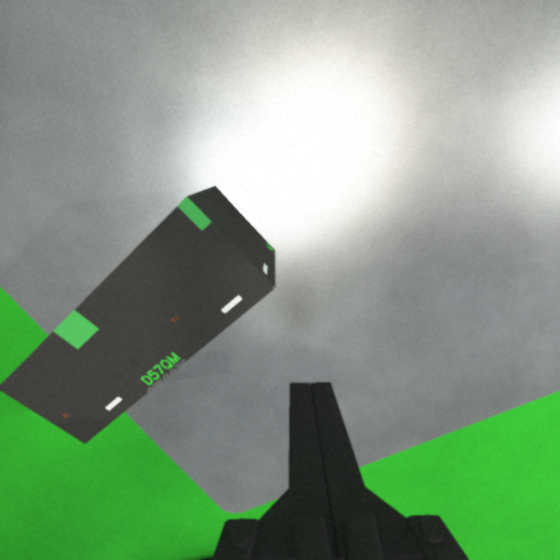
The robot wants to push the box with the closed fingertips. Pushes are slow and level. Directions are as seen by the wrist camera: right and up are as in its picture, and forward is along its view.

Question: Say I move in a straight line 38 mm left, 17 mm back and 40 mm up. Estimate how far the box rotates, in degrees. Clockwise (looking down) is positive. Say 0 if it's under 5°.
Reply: -24
